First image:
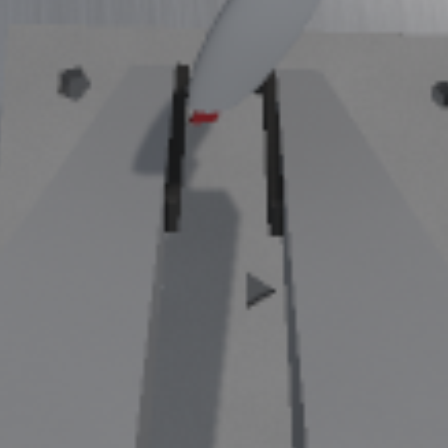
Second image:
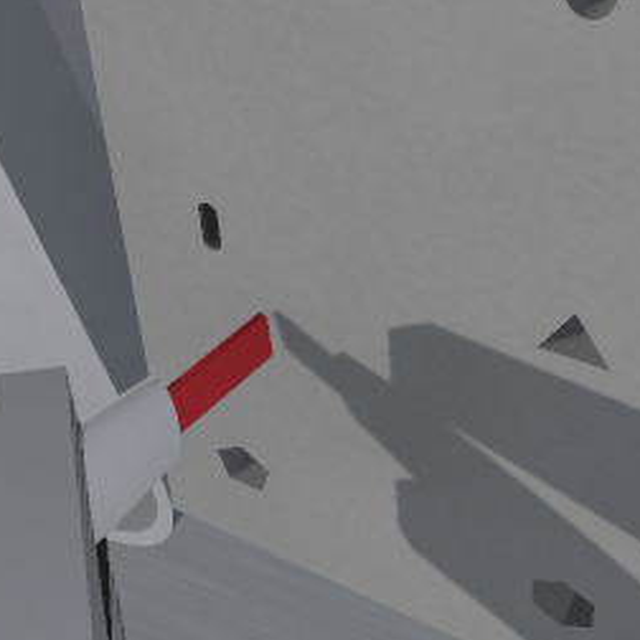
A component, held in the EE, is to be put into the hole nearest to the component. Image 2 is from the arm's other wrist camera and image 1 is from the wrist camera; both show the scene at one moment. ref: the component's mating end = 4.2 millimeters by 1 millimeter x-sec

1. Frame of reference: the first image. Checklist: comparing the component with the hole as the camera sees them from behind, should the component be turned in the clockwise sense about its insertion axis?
Yes

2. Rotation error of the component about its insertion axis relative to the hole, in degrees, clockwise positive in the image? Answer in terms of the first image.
-9

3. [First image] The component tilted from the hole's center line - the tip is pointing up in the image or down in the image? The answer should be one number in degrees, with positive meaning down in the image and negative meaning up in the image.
7

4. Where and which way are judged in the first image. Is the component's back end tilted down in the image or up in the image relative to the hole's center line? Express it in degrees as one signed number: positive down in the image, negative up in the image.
-7

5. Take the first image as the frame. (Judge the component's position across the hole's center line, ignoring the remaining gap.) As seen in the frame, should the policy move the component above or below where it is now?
Above

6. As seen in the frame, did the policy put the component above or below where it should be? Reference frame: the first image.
Below

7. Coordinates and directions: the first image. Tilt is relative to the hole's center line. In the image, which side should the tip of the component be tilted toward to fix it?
Right

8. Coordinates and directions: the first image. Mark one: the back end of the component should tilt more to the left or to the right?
left
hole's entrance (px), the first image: (257, 88)
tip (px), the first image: (202, 119)
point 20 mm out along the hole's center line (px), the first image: (261, 74)
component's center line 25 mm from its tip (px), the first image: (225, 82)
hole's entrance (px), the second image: (210, 226)
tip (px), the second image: (265, 334)
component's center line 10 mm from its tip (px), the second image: (187, 399)
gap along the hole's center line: 1.5 mm
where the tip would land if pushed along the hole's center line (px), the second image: (274, 322)
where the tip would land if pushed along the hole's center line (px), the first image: (202, 120)
